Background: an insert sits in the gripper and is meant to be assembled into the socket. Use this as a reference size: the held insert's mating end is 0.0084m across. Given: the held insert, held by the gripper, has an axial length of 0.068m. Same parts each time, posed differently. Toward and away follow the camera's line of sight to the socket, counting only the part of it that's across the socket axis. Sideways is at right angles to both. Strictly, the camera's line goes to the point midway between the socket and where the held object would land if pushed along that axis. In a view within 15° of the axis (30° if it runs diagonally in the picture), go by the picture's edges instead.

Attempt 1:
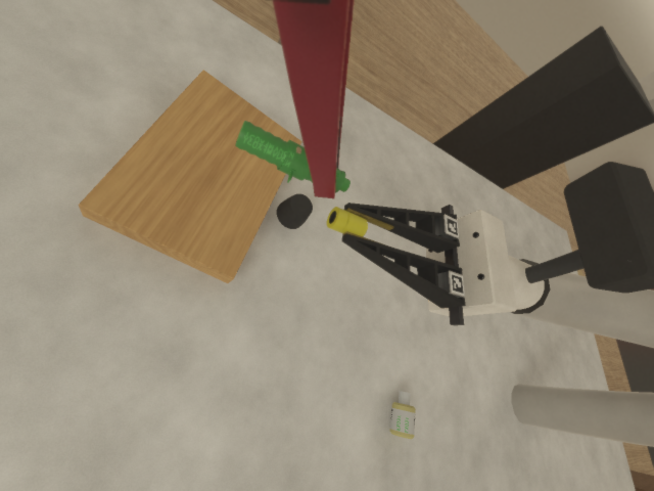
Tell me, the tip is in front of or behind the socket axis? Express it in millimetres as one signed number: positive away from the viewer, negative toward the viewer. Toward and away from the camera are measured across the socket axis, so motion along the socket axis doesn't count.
0
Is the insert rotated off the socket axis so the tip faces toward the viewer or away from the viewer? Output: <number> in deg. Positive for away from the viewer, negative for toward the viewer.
-1
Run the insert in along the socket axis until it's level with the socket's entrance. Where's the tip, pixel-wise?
[346, 186]

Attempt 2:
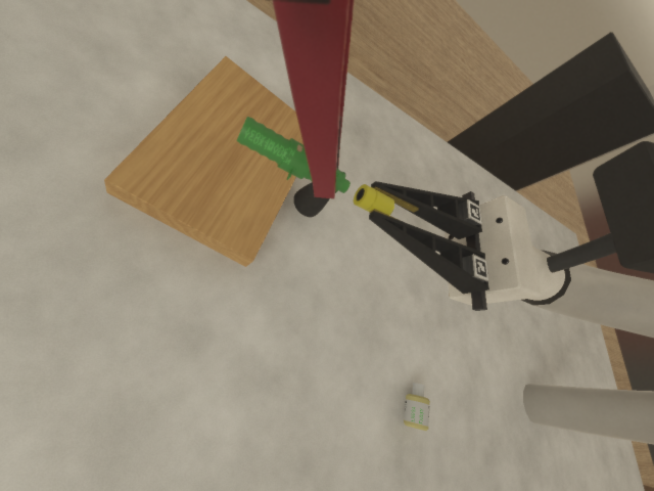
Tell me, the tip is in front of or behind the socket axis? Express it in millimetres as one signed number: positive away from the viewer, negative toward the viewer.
1
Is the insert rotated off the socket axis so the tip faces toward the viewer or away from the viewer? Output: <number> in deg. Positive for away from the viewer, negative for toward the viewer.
-1
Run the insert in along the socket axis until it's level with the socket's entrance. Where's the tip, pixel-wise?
[359, 194]

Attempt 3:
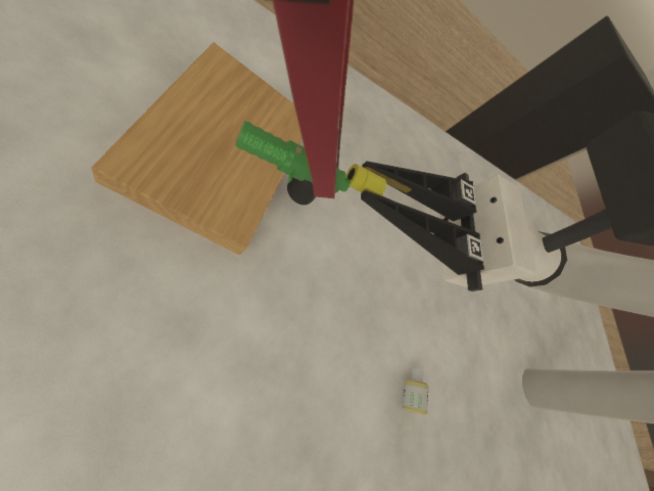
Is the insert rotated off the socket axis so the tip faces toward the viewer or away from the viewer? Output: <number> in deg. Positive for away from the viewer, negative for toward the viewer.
0
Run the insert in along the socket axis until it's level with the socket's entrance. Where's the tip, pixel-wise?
[346, 186]

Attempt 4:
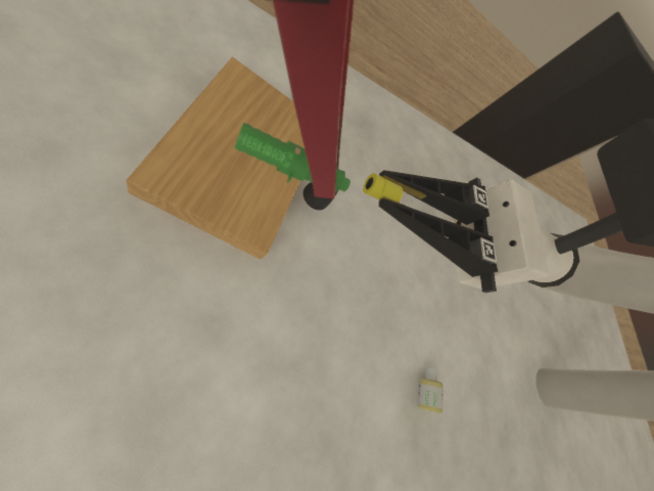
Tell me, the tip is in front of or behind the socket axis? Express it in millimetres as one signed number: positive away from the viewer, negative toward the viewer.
-6
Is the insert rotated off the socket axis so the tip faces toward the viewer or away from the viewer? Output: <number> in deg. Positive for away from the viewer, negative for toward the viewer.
0
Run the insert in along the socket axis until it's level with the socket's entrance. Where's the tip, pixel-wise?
[368, 195]

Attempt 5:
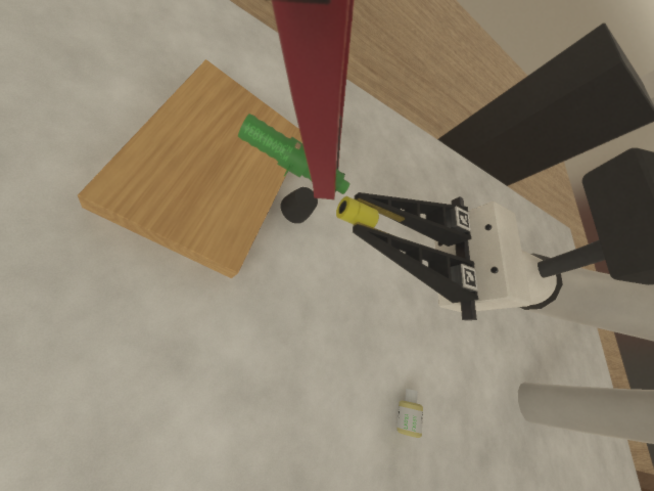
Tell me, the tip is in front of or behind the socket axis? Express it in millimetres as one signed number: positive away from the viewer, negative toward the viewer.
4
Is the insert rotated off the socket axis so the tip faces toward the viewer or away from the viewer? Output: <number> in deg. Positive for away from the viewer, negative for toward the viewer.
-10
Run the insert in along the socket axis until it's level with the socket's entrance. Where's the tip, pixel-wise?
[347, 189]

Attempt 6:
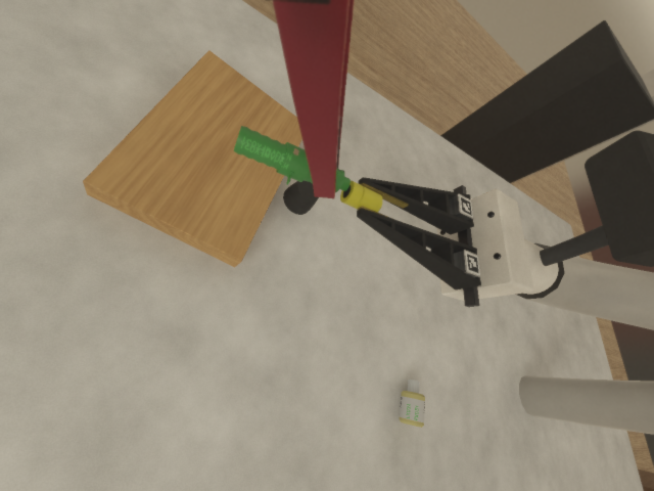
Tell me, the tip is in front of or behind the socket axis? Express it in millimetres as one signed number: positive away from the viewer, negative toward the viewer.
3
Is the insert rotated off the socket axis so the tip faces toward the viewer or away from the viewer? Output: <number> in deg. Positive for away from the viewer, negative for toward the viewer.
-2
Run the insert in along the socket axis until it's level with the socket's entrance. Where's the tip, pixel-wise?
[347, 185]
